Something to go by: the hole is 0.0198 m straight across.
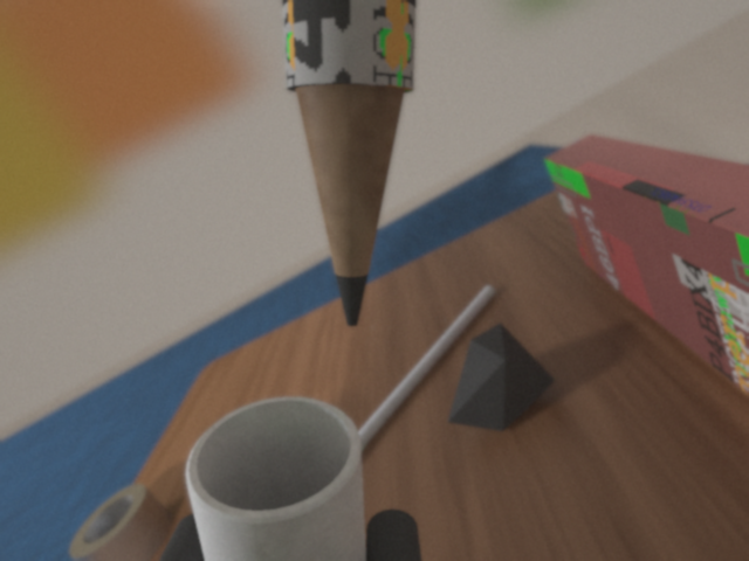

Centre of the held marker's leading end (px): x=352, y=324
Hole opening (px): x=275, y=447
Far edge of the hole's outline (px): x=278, y=401
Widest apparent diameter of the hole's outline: 157 px
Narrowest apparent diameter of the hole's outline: 105 px
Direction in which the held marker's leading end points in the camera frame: [-0.01, 0.96, 0.29]
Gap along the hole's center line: 8.4 mm
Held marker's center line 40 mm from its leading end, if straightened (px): x=339, y=45
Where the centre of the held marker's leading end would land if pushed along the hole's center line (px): x=354, y=368
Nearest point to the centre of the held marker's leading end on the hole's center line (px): x=268, y=395
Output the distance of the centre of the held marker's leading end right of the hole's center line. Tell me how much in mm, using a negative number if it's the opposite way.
12.3
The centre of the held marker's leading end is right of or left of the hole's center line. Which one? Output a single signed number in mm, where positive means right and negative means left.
12.3
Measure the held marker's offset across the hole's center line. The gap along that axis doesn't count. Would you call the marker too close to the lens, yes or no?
No
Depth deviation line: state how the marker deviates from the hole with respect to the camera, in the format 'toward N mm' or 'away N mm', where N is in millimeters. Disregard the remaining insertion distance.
away 16.3 mm
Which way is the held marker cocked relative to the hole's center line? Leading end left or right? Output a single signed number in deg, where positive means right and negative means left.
-3
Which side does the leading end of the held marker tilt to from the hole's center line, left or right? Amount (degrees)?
Left, 3°
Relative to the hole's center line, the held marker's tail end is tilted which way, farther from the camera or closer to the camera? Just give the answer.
Farther
